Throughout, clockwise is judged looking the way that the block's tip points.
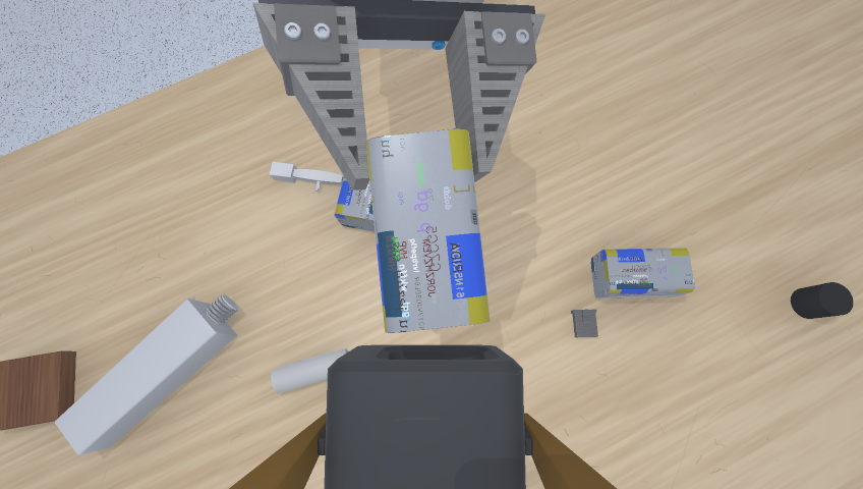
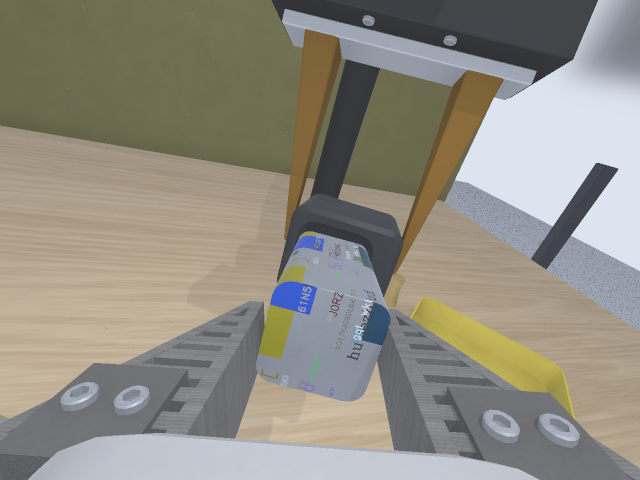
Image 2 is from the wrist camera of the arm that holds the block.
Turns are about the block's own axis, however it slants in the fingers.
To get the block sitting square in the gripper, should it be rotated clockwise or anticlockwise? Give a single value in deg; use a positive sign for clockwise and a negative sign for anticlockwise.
-12.7

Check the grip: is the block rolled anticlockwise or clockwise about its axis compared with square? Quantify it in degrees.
clockwise, 12.7 degrees

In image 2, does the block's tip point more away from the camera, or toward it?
away
